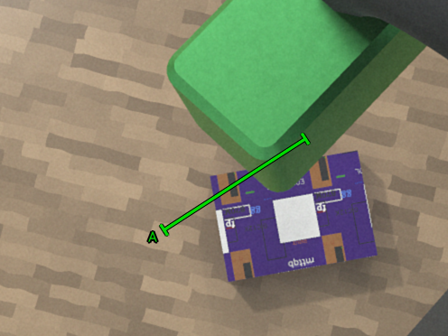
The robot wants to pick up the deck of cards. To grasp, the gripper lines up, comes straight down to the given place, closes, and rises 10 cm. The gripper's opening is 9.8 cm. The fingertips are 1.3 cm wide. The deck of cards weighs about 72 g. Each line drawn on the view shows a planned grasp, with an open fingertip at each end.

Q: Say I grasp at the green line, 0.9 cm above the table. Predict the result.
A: It slips out as the fingers close.
